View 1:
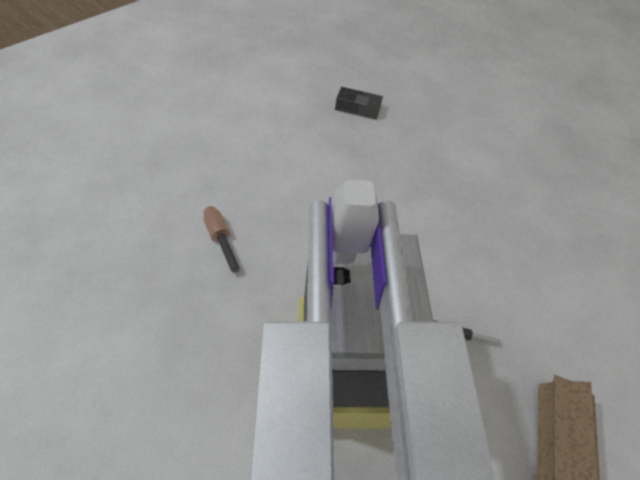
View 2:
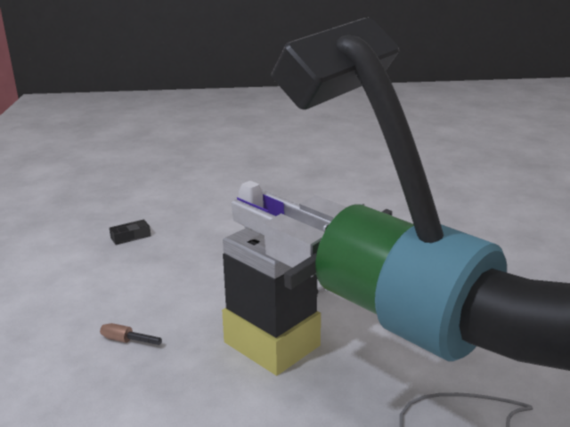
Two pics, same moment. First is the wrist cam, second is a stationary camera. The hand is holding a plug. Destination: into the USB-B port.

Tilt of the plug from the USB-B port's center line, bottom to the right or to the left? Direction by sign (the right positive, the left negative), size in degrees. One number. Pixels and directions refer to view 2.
-1
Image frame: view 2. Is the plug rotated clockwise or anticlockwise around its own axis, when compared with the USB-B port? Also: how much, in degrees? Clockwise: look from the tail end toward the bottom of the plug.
1° clockwise
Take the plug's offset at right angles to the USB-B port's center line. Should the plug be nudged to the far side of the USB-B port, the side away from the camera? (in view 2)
No
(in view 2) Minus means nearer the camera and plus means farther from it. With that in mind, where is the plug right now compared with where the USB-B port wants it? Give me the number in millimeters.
+1.6 mm
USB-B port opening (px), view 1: [340, 275]
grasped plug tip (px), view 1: [344, 255]
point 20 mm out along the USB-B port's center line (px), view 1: [347, 246]
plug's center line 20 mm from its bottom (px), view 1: [352, 222]
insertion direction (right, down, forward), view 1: [-0.08, 0.58, 0.81]
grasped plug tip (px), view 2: [251, 227]
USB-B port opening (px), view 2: [253, 242]
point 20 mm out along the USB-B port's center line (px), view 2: [253, 218]
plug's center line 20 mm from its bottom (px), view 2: [250, 203]
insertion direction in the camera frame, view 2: [0.01, 0.90, 0.43]
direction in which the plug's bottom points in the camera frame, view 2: [0.00, 0.90, 0.43]
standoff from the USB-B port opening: 11.2 mm
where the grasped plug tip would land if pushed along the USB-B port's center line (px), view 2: [252, 241]
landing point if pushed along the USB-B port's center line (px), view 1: [340, 271]
